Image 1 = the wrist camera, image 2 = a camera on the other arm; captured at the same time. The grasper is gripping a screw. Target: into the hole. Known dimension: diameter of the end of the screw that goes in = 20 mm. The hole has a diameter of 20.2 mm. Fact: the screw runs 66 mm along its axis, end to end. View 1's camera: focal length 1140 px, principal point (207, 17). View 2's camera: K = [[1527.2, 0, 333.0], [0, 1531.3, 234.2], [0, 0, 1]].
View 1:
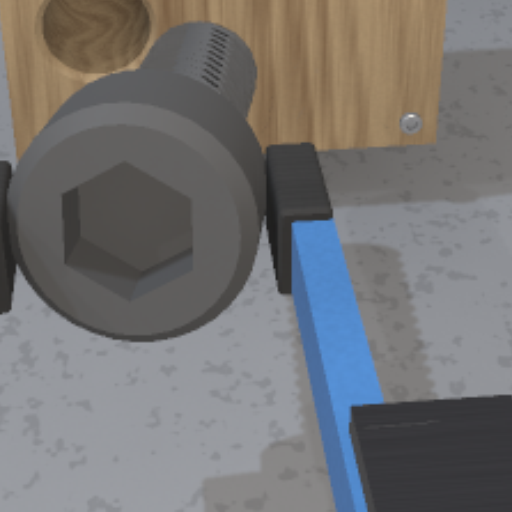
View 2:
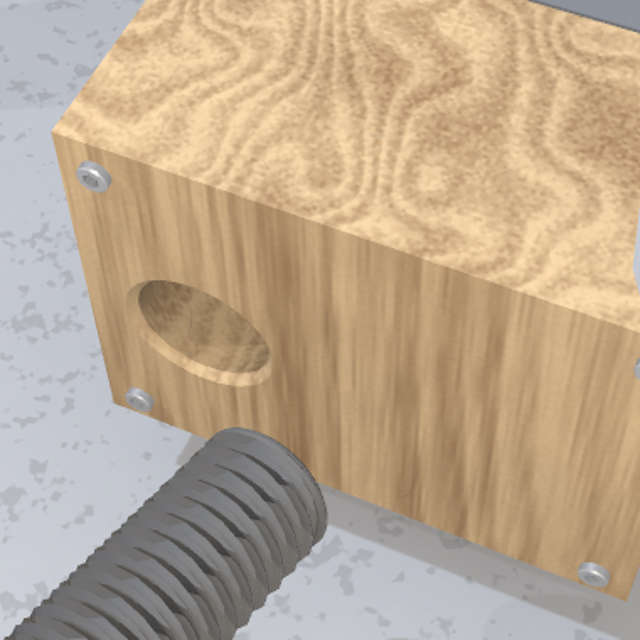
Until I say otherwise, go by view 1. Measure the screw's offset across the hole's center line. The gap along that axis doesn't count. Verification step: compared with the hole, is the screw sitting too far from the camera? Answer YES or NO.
YES
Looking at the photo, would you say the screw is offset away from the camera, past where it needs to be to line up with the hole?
Yes
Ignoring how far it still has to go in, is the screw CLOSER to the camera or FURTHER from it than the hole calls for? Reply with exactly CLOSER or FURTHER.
FURTHER
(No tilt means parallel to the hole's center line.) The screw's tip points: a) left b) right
b
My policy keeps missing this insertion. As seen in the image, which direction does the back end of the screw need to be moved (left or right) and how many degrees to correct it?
Right, 11 degrees
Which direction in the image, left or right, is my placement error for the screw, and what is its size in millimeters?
Right, 18.6 mm
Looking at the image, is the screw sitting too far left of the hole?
No
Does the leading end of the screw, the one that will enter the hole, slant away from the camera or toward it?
away
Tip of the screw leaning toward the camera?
No
